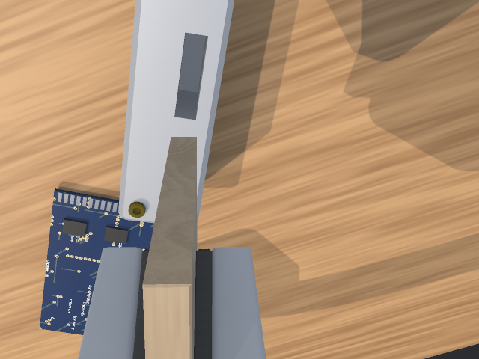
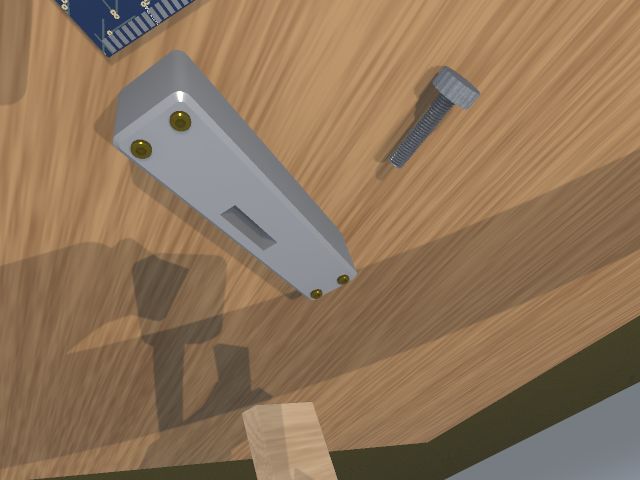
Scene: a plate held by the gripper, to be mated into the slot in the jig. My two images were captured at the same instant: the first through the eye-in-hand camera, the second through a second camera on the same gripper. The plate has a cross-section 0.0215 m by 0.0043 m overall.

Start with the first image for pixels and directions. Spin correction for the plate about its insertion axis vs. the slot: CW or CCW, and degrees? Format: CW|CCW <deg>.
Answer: CW 8
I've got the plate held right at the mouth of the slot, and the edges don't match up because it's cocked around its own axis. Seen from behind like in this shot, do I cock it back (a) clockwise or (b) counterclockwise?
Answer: a
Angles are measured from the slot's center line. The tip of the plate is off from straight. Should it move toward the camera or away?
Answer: toward
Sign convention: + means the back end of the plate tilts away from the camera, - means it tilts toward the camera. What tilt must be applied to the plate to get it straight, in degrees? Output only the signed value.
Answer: +11
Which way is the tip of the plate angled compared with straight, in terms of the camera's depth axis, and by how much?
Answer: Away from the camera, 11°
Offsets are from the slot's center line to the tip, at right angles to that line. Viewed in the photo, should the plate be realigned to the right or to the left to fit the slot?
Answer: Left
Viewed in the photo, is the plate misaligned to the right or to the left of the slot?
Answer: Right
